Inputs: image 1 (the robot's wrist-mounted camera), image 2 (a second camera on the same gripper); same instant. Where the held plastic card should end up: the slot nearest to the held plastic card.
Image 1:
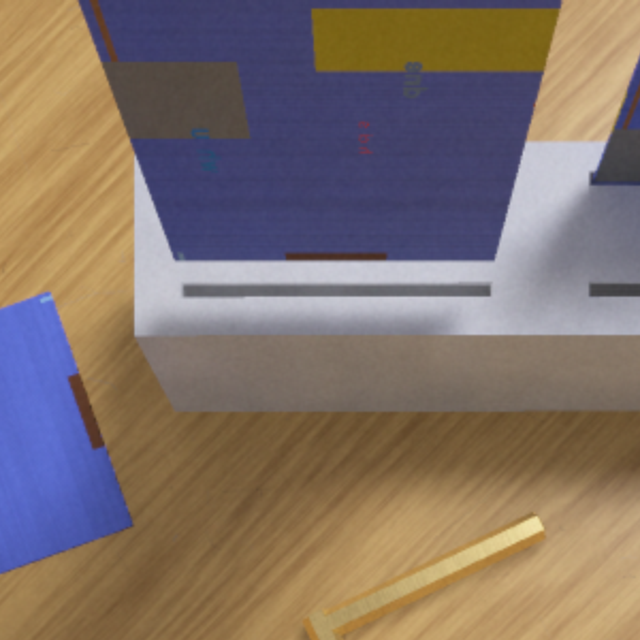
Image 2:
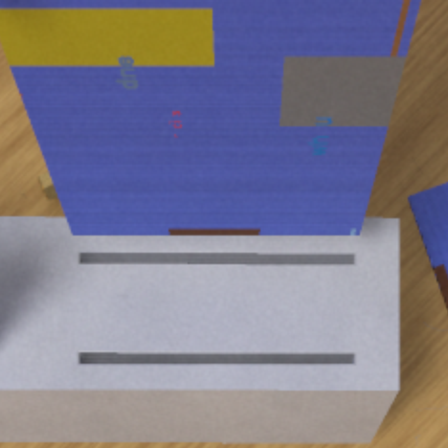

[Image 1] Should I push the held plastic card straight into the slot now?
Yes. It's lined up and straight, so slide it straight in.
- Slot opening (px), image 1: [336, 290]
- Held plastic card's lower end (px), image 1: [334, 258]
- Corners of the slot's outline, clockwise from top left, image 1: [183, 284], [489, 283], [489, 295], [183, 296]
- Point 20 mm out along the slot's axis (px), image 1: [332, 231]
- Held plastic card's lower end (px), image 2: [216, 233]
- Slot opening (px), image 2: [217, 257]
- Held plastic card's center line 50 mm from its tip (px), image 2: [205, 48]
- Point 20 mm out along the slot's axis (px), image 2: [215, 205]
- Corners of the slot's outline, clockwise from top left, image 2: [80, 252], [354, 252], [354, 263], [80, 262]
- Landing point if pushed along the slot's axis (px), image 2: [217, 259]
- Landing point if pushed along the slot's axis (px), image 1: [336, 288]

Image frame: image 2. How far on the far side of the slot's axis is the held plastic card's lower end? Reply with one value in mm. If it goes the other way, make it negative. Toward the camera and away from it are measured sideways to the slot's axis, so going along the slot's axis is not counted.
-0.4
